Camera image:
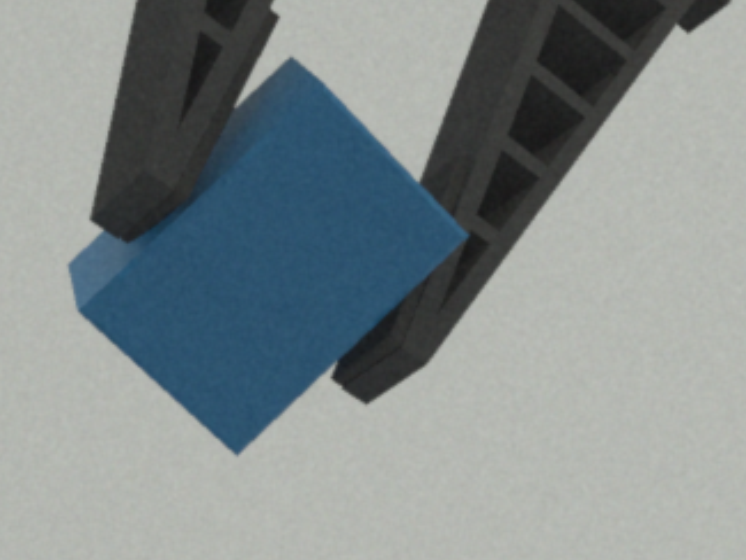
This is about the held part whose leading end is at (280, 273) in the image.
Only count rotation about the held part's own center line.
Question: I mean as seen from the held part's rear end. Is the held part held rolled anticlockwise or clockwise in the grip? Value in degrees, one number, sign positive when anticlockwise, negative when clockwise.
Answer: 10
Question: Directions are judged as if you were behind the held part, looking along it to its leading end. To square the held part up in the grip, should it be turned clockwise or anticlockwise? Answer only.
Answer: clockwise
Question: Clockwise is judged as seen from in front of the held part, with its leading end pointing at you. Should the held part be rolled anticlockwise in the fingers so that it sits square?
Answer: yes
